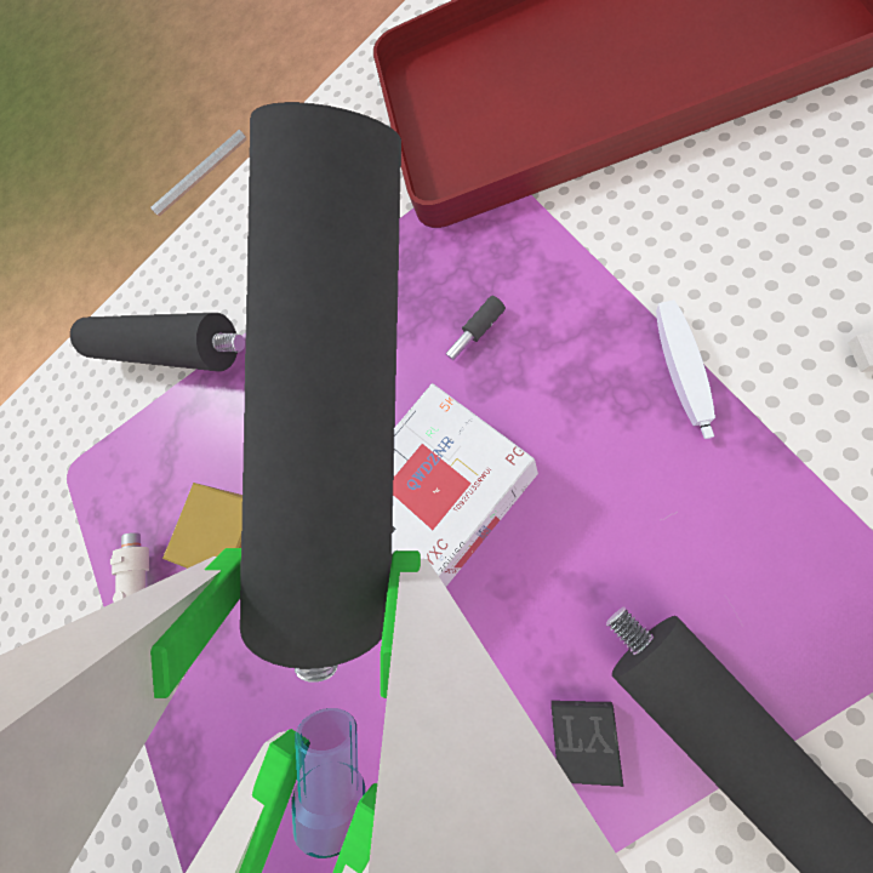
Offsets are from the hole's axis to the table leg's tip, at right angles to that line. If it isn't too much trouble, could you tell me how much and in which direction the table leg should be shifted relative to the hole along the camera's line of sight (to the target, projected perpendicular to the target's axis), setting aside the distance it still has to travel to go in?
9.7 mm toward the camera

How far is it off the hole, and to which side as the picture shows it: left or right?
1.5 mm to the left

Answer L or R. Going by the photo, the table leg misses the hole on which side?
L

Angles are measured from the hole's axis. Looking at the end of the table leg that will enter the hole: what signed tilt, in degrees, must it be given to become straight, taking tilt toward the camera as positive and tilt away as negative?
4.3°

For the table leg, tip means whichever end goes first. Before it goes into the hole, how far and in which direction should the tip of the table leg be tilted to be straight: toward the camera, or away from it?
4.3° toward the camera

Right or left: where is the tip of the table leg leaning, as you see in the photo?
left

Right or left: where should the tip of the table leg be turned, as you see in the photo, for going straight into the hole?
right
